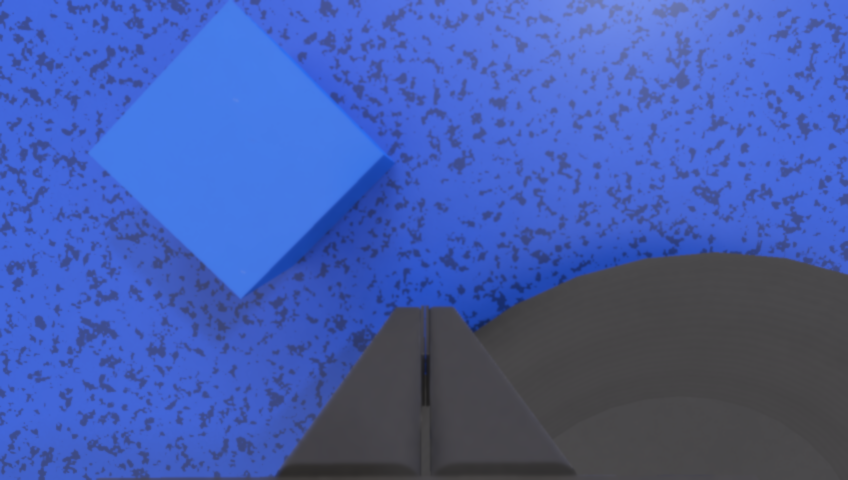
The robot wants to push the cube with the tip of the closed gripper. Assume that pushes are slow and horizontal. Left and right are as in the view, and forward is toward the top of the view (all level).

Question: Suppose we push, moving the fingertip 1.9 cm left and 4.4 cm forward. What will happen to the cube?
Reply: It slides, and turns counterclockwise by about 20° (seen from above).

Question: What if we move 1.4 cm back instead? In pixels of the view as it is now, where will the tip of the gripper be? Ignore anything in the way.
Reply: (423, 382)

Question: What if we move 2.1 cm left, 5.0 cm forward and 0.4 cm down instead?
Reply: (340, 130)

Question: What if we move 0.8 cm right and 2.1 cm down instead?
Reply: (451, 308)
